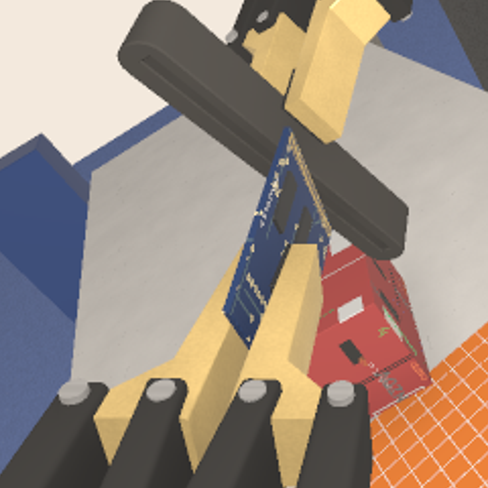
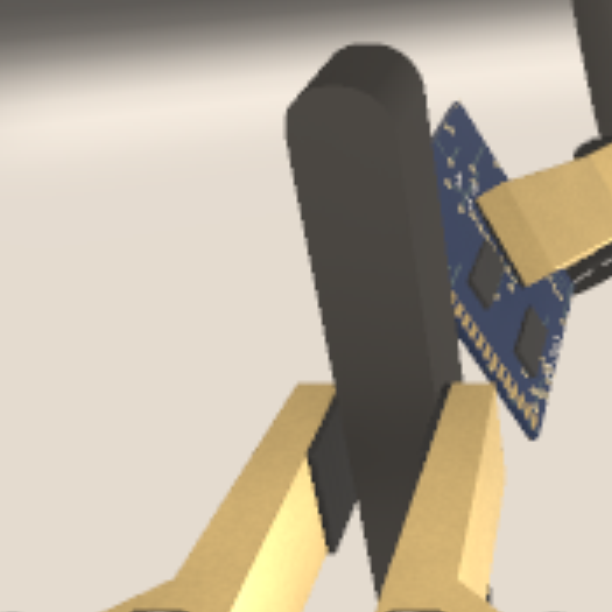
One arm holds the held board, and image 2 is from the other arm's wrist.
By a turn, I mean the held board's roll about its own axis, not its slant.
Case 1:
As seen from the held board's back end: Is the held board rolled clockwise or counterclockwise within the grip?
counterclockwise

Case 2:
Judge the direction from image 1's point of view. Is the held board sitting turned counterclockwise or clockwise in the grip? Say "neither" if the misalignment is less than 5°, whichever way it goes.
counterclockwise

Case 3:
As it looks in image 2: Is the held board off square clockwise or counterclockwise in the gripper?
clockwise
